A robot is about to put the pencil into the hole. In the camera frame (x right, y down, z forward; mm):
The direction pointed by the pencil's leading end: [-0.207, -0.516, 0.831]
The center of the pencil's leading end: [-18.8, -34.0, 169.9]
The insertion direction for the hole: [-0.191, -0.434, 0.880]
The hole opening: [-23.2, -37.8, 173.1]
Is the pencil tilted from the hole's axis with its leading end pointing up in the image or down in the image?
up
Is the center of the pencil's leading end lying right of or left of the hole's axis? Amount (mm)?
right, 3.4 mm
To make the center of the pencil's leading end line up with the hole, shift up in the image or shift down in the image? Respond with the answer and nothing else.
up
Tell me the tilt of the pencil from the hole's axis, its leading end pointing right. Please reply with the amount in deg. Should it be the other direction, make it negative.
-1
